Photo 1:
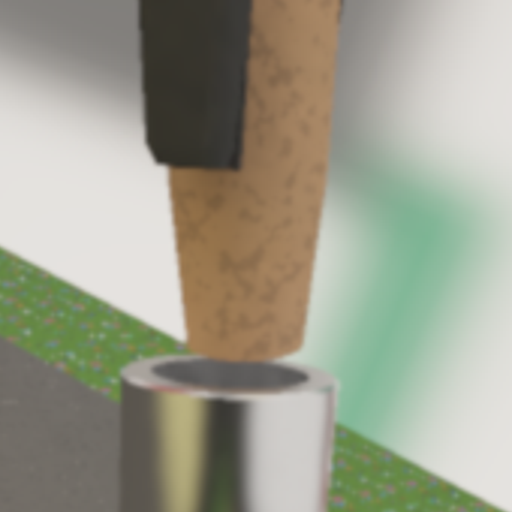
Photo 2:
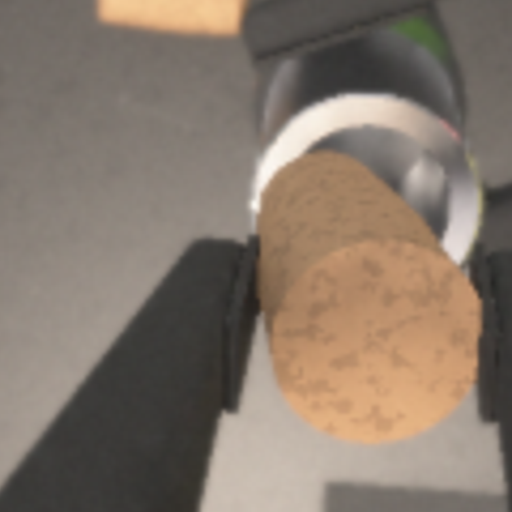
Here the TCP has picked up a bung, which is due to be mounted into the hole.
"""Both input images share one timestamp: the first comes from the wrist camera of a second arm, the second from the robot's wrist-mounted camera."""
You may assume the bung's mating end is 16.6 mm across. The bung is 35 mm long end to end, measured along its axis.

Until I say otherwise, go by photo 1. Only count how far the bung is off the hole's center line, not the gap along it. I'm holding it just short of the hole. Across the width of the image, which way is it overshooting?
To the right.
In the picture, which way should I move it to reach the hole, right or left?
left
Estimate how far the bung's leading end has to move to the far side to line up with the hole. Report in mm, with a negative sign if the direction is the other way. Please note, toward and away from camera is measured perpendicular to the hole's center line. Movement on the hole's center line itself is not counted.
-4.4
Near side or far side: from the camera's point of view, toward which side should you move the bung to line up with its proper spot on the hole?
Near side
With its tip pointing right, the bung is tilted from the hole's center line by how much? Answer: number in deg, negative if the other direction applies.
3
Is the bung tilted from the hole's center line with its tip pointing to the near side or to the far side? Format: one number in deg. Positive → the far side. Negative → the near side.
8
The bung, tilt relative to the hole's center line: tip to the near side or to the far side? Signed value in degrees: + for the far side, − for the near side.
8
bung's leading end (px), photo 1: (244, 343)
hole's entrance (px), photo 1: (229, 372)
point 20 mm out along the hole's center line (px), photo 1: (240, 176)
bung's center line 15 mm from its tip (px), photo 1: (246, 202)
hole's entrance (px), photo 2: (366, 207)
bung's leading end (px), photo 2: (321, 214)
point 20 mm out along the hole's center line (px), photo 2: (370, 273)
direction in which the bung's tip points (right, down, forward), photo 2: [-0.14, -0.33, 0.93]
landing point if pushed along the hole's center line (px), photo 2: (321, 206)
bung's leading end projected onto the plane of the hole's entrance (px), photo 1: (243, 366)
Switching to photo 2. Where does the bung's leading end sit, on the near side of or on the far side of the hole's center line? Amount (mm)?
near side, 0.1 mm
